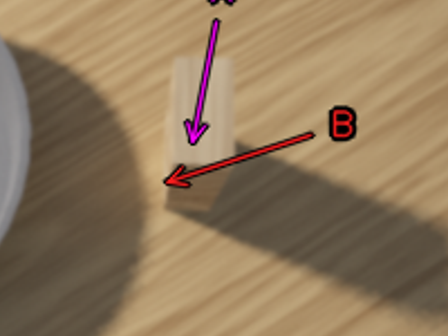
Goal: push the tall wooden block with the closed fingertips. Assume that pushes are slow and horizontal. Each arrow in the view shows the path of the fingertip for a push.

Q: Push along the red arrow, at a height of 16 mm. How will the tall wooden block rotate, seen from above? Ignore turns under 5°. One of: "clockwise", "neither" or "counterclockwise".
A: clockwise
